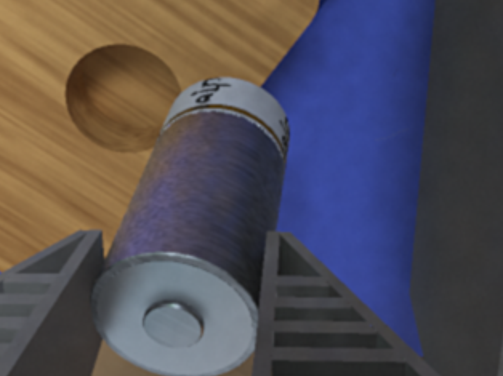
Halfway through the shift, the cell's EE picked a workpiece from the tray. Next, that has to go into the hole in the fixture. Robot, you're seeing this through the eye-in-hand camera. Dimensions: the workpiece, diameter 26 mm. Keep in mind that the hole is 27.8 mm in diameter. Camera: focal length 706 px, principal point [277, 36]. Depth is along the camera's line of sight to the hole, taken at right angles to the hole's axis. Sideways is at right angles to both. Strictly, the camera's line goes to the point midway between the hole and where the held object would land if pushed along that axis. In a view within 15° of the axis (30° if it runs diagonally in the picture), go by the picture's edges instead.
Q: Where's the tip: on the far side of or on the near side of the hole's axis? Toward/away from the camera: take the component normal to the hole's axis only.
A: Near side

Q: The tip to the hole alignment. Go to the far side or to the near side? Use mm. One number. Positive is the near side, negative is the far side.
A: -10.8

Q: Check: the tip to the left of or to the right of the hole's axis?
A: Right

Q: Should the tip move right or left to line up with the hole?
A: Left

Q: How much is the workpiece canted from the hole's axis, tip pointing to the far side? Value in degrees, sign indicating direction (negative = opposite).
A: -9.3

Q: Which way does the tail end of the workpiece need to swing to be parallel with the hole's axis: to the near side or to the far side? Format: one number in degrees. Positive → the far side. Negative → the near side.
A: -9.3

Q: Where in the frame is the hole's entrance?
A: [123, 99]

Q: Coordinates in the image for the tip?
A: [228, 130]

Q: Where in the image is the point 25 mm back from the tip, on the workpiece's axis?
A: [206, 208]

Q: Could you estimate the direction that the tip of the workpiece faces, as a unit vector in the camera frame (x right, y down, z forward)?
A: [0.10, -0.45, 0.89]

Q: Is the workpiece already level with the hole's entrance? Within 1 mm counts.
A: No

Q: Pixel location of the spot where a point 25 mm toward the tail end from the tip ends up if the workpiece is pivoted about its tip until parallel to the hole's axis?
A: [215, 191]

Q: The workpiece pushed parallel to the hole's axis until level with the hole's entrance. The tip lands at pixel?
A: [235, 98]
